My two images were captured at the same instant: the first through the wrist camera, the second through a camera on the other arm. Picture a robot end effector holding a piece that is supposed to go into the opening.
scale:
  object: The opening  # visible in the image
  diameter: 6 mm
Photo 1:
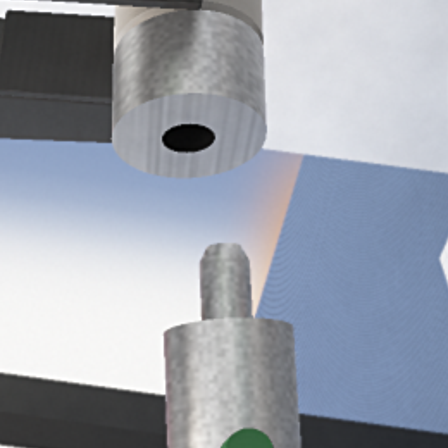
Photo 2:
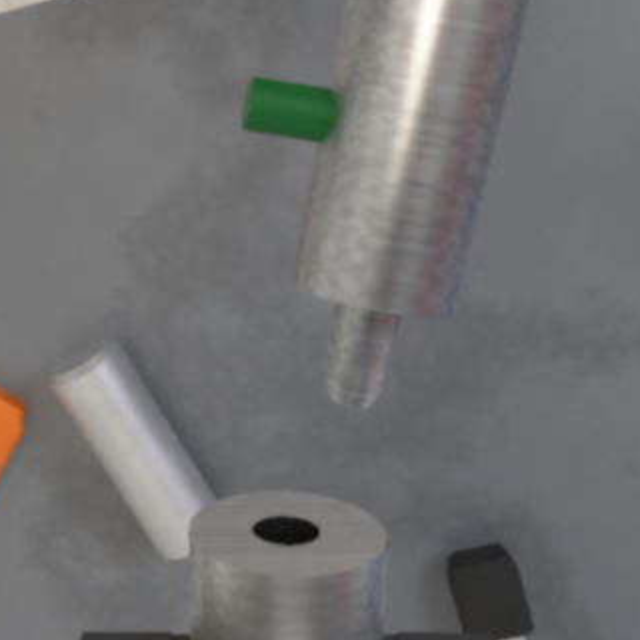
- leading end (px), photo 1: [223, 247]
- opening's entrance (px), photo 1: [188, 138]
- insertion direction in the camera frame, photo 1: [0.05, -0.94, 0.35]
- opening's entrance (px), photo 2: [286, 530]
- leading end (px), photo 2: [348, 400]
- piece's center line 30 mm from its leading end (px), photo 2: [421, 68]
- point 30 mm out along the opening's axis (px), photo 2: [289, 201]
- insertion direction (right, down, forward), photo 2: [0.04, 0.97, 0.25]
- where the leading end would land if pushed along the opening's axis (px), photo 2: [345, 509]
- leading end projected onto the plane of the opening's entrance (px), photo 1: [221, 166]
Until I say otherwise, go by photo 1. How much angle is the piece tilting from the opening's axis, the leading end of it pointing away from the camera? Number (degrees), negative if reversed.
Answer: -11.2
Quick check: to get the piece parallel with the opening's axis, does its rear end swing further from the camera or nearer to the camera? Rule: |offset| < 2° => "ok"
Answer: nearer
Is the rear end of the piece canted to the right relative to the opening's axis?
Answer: yes
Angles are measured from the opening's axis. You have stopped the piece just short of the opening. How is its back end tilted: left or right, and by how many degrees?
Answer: Right, 1.8°
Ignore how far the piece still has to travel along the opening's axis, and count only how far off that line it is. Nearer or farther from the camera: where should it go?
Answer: nearer
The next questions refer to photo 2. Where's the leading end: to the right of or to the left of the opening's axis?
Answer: right
